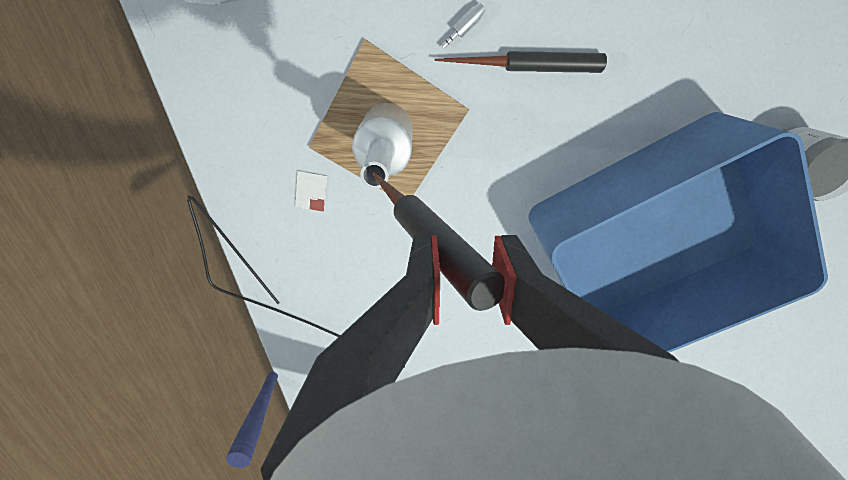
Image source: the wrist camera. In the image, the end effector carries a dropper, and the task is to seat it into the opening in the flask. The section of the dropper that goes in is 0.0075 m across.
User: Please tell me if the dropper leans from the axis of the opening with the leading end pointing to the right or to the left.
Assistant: left
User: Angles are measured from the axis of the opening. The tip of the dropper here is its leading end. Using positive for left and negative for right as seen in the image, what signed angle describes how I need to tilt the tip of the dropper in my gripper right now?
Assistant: -20°
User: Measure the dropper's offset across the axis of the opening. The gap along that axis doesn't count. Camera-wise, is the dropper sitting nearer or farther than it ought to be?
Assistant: nearer
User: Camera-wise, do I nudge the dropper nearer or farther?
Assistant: farther
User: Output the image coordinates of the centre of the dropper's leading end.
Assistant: [373, 173]
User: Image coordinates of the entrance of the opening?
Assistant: [374, 175]
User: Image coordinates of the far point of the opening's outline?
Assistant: [371, 185]
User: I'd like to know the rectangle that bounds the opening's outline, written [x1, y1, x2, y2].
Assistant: [363, 164, 385, 185]
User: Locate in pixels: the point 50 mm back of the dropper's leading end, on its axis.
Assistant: [405, 207]
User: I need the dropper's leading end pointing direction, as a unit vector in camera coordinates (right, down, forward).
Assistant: [-0.35, -0.44, 0.83]
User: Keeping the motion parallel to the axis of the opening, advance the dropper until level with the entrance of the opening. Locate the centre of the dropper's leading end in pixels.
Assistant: [374, 171]
